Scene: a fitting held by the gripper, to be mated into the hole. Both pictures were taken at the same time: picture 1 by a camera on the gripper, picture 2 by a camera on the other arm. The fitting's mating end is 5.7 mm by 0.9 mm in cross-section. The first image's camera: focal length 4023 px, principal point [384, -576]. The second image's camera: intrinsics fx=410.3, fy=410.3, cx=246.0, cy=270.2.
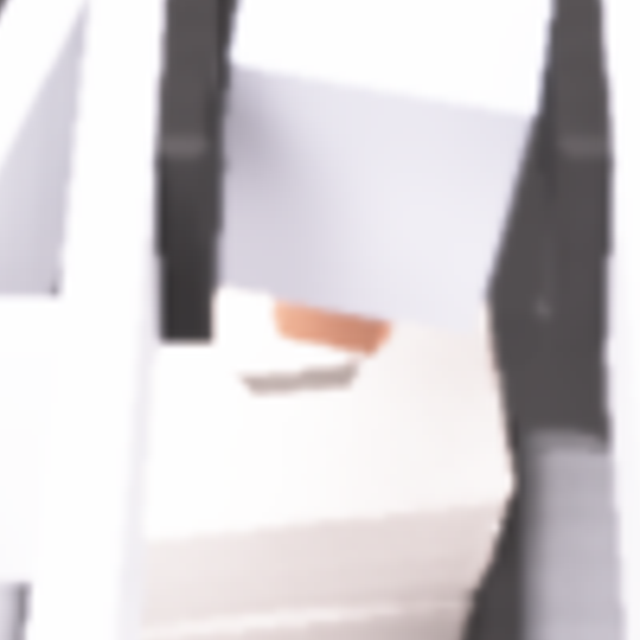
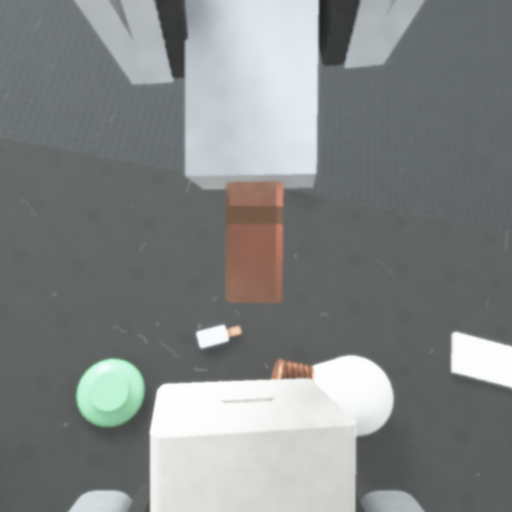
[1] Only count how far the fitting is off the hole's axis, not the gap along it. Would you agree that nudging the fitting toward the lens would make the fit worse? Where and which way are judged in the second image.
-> Yes
